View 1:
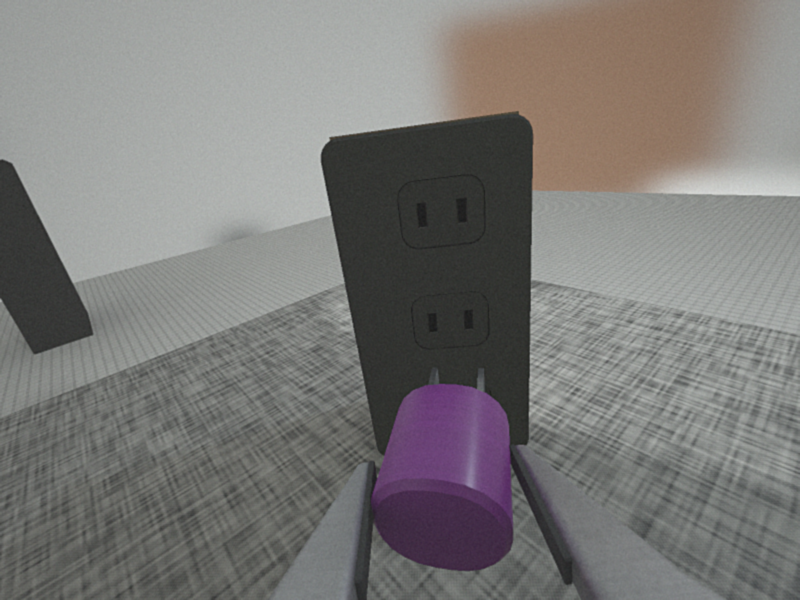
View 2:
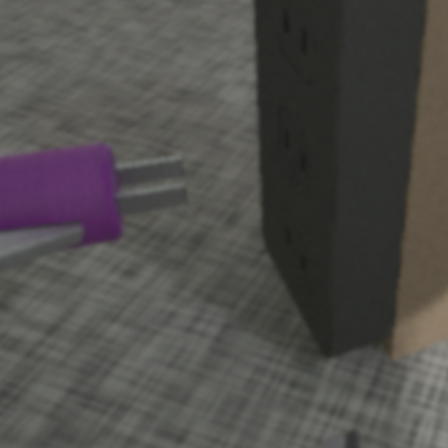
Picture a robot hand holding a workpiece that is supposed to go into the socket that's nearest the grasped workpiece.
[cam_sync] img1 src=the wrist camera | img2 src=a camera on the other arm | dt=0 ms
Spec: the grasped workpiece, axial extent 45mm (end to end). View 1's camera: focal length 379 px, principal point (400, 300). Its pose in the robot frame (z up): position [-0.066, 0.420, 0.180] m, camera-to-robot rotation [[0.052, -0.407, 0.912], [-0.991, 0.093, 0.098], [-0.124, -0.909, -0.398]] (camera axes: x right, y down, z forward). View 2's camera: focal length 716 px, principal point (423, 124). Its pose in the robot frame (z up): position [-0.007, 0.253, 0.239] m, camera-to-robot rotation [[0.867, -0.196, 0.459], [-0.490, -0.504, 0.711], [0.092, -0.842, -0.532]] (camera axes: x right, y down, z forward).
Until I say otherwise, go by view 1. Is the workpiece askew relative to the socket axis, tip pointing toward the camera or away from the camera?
Toward
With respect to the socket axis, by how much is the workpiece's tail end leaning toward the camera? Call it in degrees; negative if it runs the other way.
-2
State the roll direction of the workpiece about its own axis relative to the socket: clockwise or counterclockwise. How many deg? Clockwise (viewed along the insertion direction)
0°
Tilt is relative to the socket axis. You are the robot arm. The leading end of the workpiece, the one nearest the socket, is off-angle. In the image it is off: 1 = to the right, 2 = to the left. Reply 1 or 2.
1
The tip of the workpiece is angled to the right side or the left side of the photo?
It is angled to the right side.
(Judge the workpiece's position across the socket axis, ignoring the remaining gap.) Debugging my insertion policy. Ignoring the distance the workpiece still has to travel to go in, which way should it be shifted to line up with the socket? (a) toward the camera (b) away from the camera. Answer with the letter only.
a
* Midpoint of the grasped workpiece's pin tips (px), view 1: (458, 376)
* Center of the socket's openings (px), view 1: (450, 321)
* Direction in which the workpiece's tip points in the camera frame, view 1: [0.21, -0.45, 0.87]
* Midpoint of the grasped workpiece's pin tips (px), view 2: (184, 179)
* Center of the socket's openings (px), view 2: (294, 152)
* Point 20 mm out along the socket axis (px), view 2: (227, 167)
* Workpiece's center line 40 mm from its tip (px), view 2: (21, 205)
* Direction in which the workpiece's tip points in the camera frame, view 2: [0.94, -0.14, 0.31]
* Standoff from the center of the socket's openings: 31.6 mm
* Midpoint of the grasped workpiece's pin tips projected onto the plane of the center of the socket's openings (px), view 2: (294, 154)
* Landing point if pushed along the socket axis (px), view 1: (450, 324)
